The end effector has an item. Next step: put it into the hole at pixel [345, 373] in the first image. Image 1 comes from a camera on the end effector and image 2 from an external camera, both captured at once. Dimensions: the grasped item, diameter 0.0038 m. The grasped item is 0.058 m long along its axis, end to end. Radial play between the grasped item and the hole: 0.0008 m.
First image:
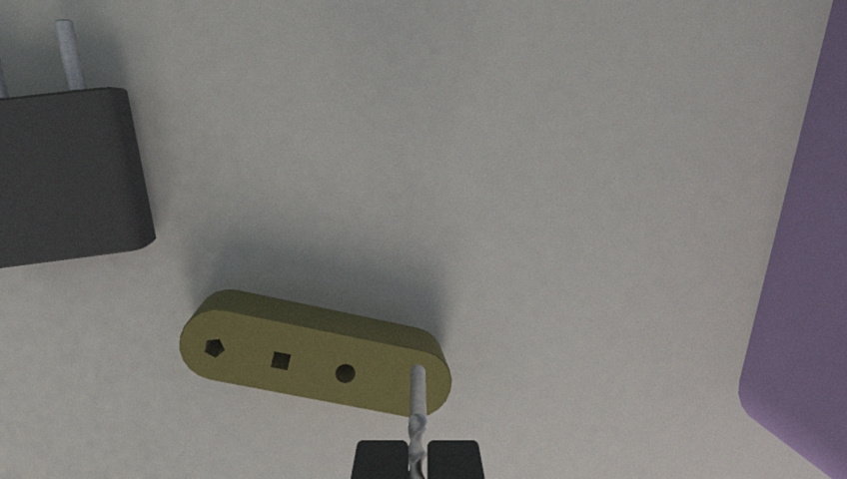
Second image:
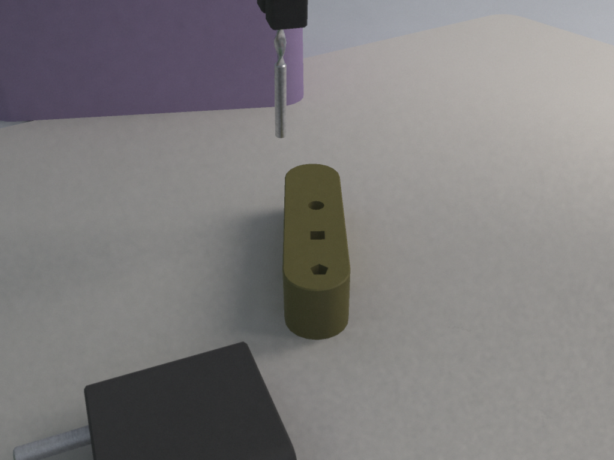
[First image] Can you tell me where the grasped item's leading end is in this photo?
[417, 371]
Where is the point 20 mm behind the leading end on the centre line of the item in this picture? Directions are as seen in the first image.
[417, 409]
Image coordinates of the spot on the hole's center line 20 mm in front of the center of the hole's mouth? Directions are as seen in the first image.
[344, 406]
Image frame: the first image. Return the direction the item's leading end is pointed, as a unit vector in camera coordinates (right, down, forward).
[0.00, -0.19, 0.98]
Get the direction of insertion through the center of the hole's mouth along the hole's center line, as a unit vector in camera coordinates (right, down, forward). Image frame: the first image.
[-0.10, -0.18, 0.98]
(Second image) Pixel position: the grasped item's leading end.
[280, 135]
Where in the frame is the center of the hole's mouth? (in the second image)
[316, 205]
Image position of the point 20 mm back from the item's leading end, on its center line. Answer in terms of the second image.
[280, 81]
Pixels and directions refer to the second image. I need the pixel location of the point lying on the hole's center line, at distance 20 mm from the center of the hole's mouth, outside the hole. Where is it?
[315, 151]
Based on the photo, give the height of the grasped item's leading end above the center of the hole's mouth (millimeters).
18.3 mm
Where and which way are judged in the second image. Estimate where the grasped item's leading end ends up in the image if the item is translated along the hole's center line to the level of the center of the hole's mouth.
[282, 182]
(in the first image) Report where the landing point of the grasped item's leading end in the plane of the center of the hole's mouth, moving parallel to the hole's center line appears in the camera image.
[410, 344]
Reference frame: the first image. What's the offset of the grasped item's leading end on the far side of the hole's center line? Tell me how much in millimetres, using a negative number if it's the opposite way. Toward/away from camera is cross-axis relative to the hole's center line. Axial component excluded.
-5.6
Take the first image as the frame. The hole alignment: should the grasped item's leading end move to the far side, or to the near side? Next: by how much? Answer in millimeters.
Far side, 5.6 mm
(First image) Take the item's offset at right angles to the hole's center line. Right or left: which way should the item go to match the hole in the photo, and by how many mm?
Left, 18.1 mm
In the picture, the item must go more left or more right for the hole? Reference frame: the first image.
More left
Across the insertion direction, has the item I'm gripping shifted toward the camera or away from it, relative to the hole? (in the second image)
It has shifted away from the camera.
